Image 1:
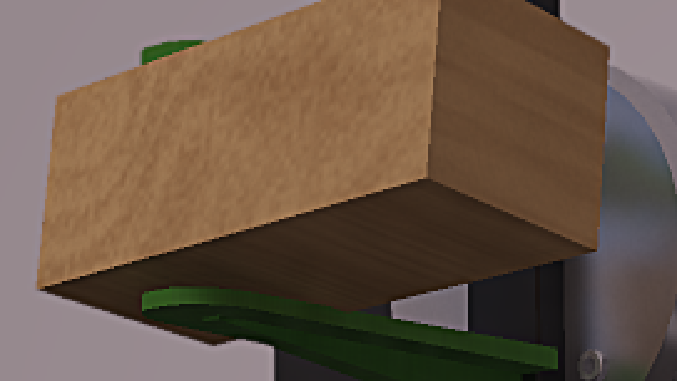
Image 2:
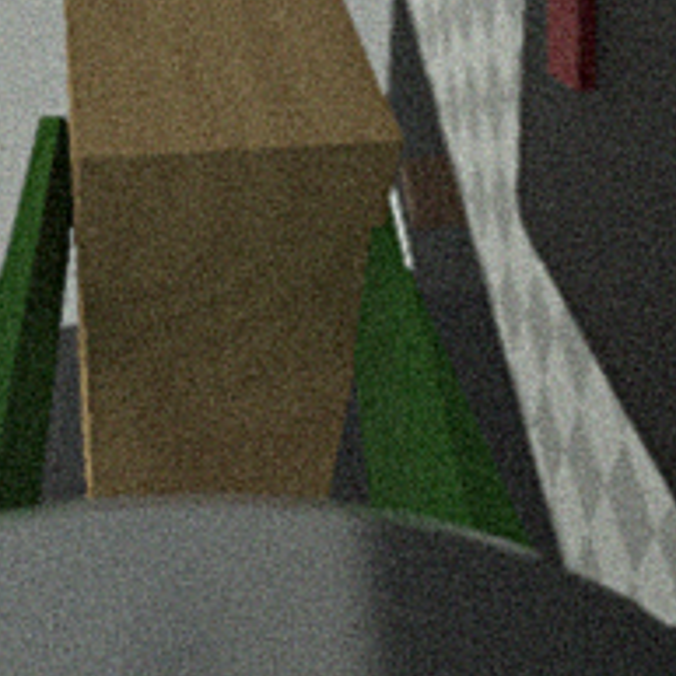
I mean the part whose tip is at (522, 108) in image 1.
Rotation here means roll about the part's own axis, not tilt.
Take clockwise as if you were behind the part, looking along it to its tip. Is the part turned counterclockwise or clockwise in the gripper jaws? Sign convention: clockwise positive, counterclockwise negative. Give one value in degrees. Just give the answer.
-8
